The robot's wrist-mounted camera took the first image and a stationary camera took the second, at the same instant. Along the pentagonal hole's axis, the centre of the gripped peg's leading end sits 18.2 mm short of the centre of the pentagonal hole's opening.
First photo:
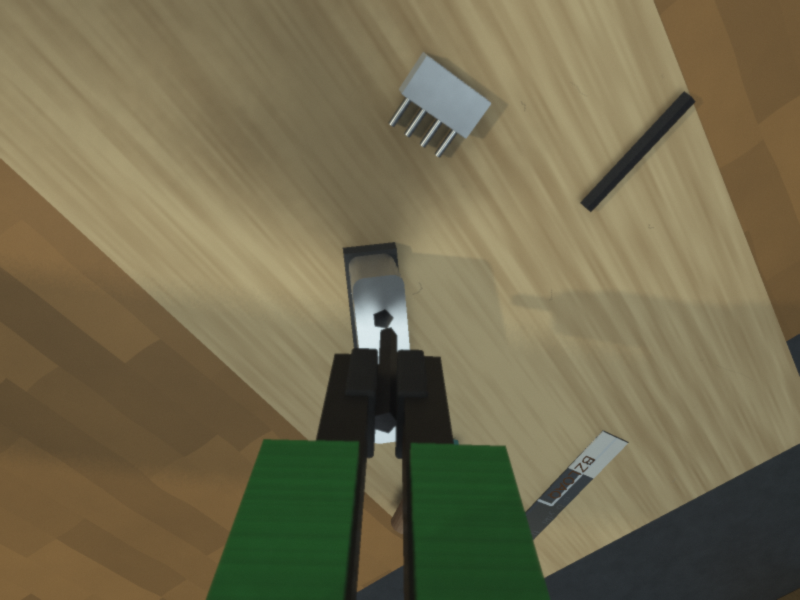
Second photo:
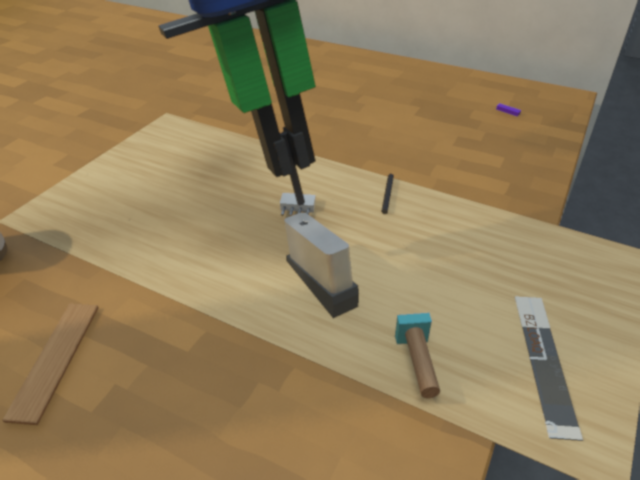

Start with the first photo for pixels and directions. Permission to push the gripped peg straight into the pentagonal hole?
No. Swing the gripped peg's tail end 7° right, pivoting on its tip. Turn it 7° counterclockwise, as seen from its tail end. Then slide it straight in.
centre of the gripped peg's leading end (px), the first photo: (388, 335)
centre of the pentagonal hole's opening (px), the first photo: (382, 319)
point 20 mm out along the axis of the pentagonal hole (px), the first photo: (388, 337)
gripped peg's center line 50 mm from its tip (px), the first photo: (385, 400)
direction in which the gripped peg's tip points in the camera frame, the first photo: [-0.01, -0.35, 0.94]
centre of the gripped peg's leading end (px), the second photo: (301, 203)
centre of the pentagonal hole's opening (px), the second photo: (303, 223)
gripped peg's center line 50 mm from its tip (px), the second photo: (286, 148)
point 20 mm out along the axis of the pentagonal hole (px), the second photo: (300, 201)
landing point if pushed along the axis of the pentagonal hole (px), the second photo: (304, 223)
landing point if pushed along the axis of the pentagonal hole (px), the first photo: (383, 319)
